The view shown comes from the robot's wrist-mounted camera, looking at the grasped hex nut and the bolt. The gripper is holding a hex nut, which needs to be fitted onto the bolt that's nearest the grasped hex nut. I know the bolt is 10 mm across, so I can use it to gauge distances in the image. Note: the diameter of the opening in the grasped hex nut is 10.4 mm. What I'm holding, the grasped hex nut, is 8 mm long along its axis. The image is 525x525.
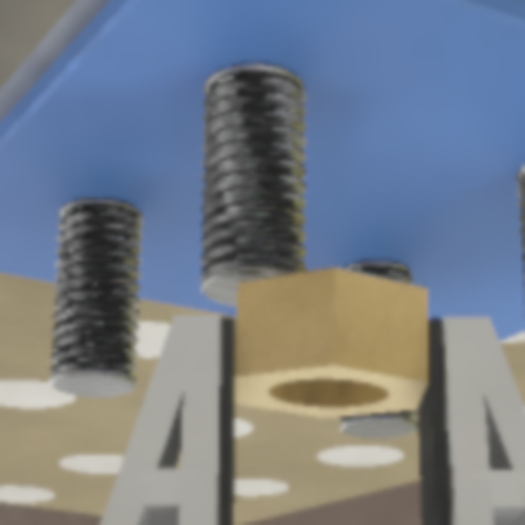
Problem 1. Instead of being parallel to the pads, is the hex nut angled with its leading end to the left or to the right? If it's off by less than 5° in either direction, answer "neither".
neither
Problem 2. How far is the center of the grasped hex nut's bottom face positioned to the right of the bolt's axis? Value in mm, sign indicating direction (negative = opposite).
6.8
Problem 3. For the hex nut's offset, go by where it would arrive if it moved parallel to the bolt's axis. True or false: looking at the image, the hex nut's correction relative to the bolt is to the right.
False
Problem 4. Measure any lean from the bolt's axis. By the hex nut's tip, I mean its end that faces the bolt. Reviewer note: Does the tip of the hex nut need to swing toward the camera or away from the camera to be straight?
The tip needs to swing 2° away from the camera.
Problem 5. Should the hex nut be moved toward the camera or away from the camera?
away from the camera
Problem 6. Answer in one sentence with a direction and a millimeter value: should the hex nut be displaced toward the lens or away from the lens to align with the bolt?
It should be displaced 4.4 mm away from the lens.
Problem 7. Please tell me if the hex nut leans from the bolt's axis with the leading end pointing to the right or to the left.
right
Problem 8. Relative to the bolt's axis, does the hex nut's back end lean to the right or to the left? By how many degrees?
2° left
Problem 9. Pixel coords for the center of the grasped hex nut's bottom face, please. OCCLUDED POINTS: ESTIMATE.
x=330, y=299
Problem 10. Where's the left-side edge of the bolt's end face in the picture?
x=201, y=291
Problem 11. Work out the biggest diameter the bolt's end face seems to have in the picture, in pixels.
105
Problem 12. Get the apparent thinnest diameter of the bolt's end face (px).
36
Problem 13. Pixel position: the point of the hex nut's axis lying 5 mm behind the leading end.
x=329, y=354
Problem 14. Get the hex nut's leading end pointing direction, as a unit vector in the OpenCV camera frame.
[0.03, -0.95, 0.32]
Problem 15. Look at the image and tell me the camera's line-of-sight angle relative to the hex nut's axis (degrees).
72
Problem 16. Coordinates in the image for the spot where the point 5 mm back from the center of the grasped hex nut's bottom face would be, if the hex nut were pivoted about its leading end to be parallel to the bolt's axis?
x=331, y=353
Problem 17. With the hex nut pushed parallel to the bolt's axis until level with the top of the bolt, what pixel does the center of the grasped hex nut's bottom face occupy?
x=329, y=274
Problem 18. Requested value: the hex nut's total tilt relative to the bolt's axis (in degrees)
3
